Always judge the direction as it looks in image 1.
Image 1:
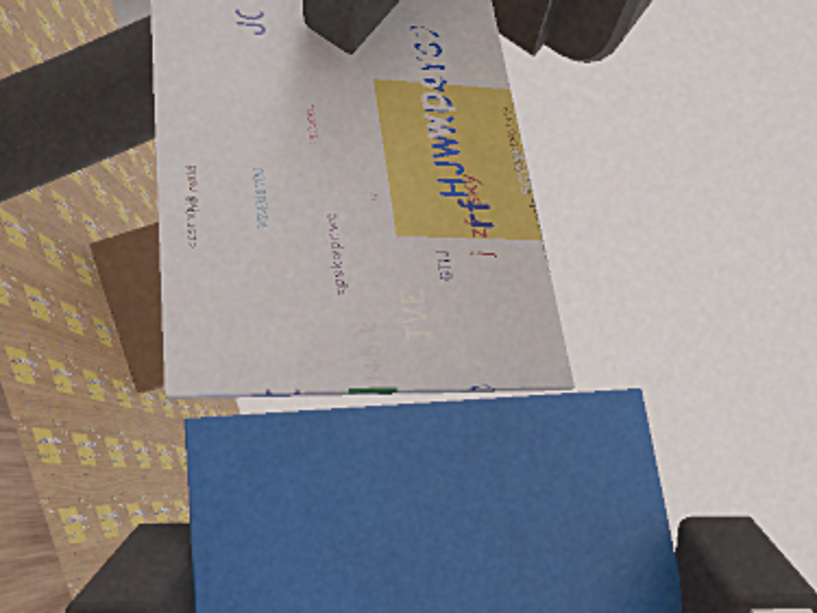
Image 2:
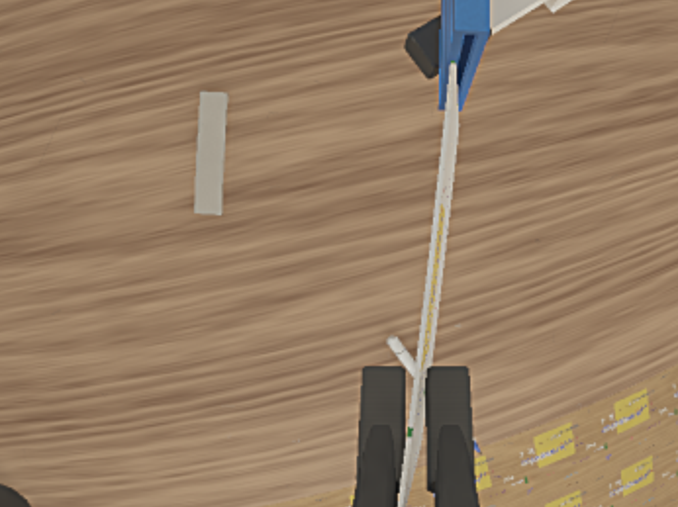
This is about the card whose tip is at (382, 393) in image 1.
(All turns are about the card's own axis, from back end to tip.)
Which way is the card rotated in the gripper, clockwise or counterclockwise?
Clockwise
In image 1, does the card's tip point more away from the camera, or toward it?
Toward
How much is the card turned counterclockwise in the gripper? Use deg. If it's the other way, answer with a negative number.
-5
